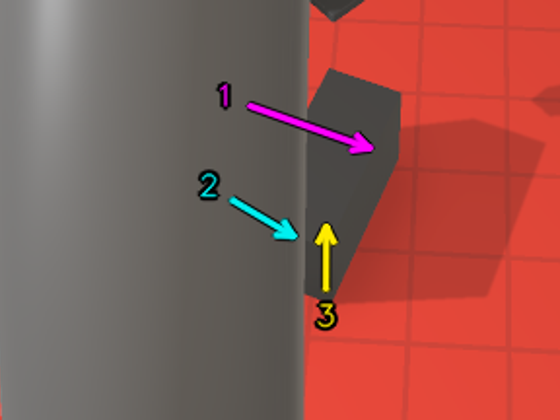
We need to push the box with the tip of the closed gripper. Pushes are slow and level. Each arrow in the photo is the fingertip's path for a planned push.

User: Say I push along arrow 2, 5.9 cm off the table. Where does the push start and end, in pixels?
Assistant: From (232, 200) to (293, 236)

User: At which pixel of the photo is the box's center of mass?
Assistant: (330, 186)

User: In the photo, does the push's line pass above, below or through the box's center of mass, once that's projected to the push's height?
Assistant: Below it

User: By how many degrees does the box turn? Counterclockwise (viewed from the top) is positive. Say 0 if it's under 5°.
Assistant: 29
